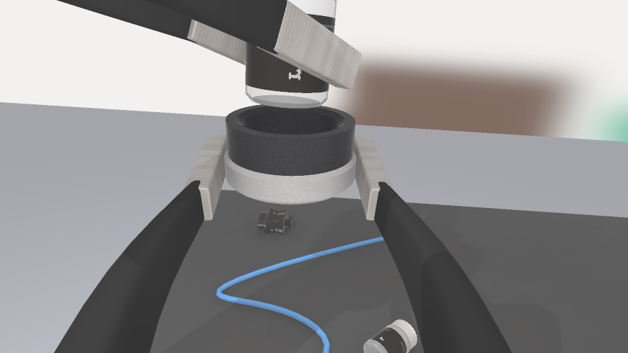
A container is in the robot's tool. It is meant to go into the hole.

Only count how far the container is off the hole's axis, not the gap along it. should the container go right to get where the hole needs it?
yes

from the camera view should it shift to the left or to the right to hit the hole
to the right

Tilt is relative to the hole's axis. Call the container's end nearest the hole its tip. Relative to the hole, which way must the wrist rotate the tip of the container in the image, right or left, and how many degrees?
Right, 3 degrees

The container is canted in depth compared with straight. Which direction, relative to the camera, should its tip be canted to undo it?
Away from the camera

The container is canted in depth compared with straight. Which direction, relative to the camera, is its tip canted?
Toward the camera

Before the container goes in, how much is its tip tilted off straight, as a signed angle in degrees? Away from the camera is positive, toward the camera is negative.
-3°
